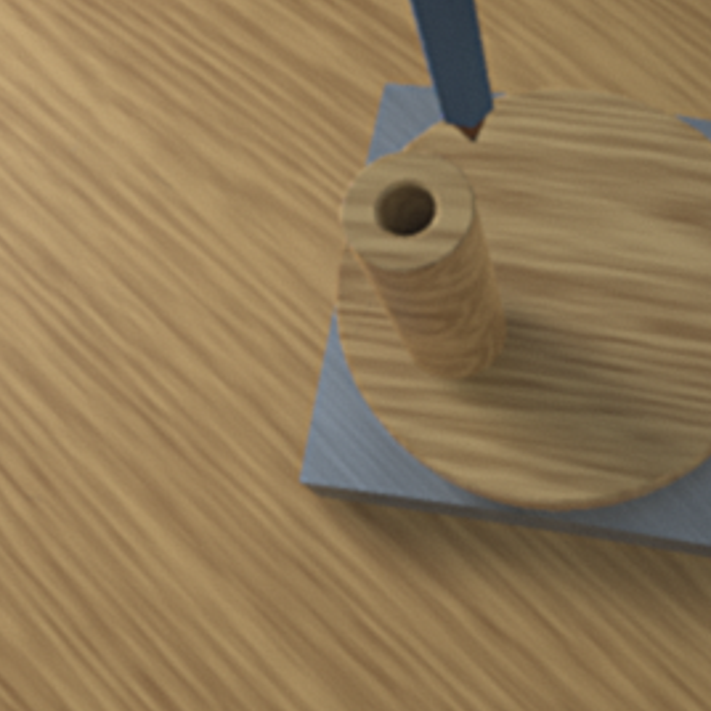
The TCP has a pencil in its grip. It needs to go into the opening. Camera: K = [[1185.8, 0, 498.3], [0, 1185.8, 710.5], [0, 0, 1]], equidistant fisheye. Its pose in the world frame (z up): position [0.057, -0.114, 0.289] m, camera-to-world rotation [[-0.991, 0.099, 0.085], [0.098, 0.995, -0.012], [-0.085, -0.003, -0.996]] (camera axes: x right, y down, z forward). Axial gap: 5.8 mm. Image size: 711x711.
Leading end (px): [473, 140]
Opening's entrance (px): [406, 208]
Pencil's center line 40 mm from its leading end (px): [446, 23]
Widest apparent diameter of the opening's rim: 59 px
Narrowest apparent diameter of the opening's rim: 51 px
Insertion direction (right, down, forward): [0.09, 0.00, 1.00]
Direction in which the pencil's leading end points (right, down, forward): [0.08, 0.01, 1.00]
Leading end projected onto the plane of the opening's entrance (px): [476, 154]
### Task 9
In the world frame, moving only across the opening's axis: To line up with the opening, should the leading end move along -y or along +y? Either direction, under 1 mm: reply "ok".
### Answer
+y
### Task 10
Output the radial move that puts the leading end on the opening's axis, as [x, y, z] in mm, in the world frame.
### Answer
[13.9, 9.6, 0.0]
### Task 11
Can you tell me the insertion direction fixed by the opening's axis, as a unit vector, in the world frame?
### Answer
[0.00, 0.00, -1.00]
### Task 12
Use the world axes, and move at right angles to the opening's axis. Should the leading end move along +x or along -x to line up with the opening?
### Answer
+x
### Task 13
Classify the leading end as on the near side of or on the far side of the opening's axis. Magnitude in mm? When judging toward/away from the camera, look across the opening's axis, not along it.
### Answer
Far side, 7 mm
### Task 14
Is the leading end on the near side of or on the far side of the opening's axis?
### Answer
Far side
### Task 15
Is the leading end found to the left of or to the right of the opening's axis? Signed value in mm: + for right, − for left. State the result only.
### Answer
15
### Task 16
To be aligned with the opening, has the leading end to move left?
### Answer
Yes
